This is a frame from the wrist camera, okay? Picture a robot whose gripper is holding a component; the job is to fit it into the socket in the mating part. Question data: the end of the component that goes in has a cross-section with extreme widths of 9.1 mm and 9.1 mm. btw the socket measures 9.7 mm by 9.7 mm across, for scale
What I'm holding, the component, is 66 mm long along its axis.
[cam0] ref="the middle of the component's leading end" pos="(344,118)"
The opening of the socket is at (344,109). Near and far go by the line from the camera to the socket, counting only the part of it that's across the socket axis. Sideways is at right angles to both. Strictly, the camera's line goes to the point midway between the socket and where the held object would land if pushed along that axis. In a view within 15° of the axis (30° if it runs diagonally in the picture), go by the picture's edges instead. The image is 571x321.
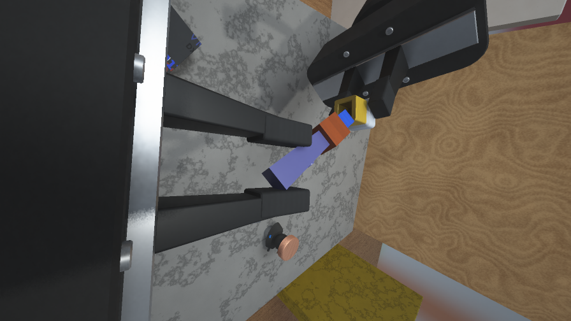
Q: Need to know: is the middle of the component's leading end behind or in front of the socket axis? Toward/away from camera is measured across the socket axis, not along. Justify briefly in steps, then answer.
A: Leading end at (344,118), socket at (344,109)
Gap along the axis ≈ 3.2 mm
Pushed straight in, it lands at (347,119)
Its miss has a component of 7.0 px toward the viewer
Scale that way ≈ 1.29 px/mm
Offset = 7.0 / 1.29 = 5.4 mm
Answer: in front

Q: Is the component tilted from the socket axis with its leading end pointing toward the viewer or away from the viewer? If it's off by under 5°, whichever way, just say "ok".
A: away

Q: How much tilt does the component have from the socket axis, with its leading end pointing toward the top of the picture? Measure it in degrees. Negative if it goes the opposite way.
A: 29

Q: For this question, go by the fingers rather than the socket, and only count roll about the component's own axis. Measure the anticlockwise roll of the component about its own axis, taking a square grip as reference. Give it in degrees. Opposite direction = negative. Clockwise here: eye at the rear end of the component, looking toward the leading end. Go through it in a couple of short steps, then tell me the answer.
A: Across its leading end, its midline runs from (340,113) to (348,124)
Square in the fingers, that would run from (342,112) to (346,125)
So it's rolled about 23° anticlockwise
Answer: 23

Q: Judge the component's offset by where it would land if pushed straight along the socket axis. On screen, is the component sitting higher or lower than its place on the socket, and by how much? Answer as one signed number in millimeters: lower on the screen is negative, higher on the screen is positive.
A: -5.0 mm

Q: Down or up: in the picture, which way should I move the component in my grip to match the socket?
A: up

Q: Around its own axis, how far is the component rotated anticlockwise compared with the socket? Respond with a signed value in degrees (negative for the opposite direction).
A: 22

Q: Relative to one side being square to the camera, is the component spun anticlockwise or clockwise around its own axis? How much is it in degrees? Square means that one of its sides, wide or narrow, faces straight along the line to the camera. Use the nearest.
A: 5° clockwise

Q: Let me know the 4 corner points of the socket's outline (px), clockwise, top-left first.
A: (338,104), (351,100), (351,115), (337,118)

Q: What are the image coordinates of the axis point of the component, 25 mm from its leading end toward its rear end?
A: (323,137)

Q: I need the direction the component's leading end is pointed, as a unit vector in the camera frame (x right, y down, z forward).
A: [0.63, -0.52, 0.57]

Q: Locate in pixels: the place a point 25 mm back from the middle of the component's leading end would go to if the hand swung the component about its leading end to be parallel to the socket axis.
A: (317,109)
